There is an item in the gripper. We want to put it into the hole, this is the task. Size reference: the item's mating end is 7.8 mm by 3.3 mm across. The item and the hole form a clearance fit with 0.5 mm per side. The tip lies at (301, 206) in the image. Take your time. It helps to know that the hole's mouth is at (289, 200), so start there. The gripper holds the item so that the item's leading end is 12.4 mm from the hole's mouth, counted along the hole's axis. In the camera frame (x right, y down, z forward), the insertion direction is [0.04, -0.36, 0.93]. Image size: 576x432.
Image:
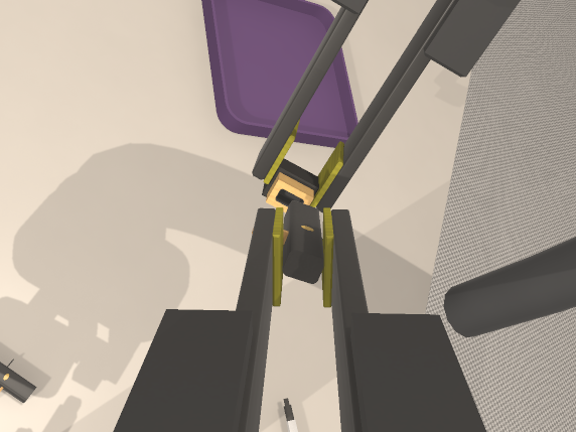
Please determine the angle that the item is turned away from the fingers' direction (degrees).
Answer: 2

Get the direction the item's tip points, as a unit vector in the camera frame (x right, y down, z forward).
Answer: [0.01, -0.39, 0.92]

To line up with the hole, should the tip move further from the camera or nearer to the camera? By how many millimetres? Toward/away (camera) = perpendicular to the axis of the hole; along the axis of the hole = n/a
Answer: 2.4 mm further

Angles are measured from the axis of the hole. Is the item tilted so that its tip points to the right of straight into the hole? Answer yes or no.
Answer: no

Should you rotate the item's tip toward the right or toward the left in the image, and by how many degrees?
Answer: Toward the right, 2°

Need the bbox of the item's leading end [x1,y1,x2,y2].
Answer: [291, 200, 310, 212]

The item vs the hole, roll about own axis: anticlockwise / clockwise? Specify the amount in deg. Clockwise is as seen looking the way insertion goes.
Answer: 9 deg anticlockwise

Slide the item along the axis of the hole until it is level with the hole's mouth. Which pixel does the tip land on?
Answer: (301, 194)

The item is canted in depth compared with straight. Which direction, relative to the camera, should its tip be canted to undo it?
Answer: Away from the camera

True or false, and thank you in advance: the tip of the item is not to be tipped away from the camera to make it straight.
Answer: False

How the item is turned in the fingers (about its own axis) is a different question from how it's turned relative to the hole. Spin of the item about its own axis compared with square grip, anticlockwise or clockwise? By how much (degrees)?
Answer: 20 deg clockwise

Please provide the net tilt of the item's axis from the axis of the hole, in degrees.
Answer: 2
